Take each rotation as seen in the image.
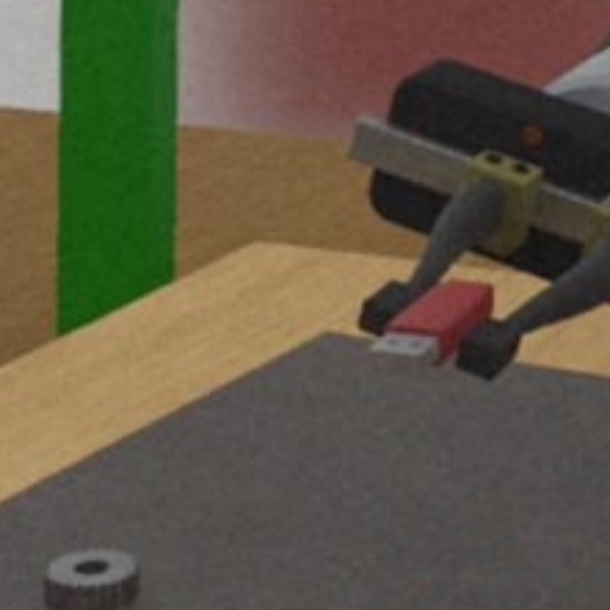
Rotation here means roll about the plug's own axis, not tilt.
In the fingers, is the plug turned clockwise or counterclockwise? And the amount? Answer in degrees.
counterclockwise, 14.3°
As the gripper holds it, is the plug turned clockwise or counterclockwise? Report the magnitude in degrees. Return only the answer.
counterclockwise, 14.3°
